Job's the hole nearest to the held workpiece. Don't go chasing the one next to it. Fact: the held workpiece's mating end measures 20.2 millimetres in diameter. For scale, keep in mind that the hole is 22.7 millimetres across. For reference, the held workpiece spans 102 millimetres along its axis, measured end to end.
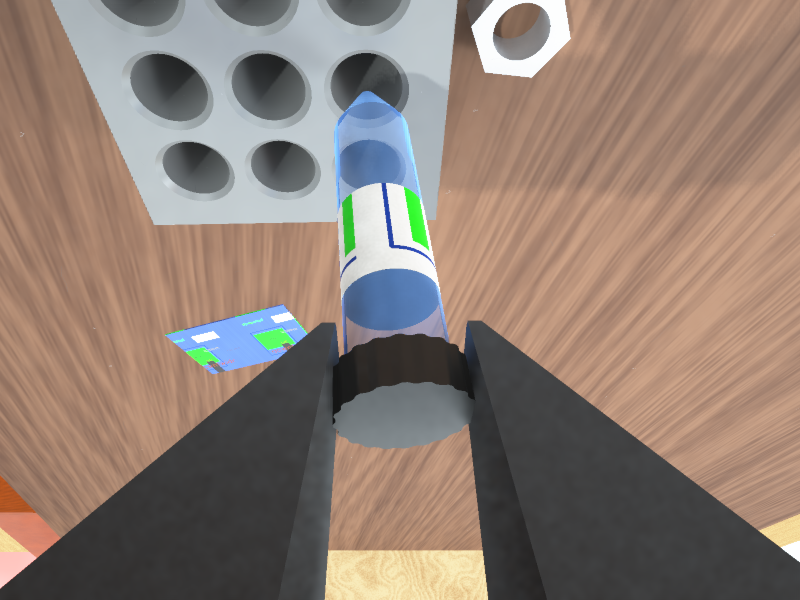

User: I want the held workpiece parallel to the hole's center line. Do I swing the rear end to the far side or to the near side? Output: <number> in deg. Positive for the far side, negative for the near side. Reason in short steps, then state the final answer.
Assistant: If it were straight, the held workpiece would be seen about 31° from end-on
It's seen about 31° from end-on
Its rear end leans 31 - 31 = 0°
Answer: 0

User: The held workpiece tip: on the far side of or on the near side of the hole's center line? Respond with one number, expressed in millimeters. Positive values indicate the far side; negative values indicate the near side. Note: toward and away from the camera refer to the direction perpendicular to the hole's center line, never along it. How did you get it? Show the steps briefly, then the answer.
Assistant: Tip at (367, 99), hole at (366, 91)
Gap along the axis ≈ 13.7 mm
Pushed straight in, it lands at (366, 74)
Its miss has a component of 17.2 px to the near side
Scale that way ≈ 3.01 px/mm
Offset = 17.2 / 3.01 = 5.7 mm
Answer: -5.7
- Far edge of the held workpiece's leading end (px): (367, 106)
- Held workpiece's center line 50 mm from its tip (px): (381, 216)
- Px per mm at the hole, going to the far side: 2.9
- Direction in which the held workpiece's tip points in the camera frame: [-0.10, -0.78, 0.62]
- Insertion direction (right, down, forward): [-0.05, -0.78, 0.62]
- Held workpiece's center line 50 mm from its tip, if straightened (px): (369, 218)
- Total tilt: 3°
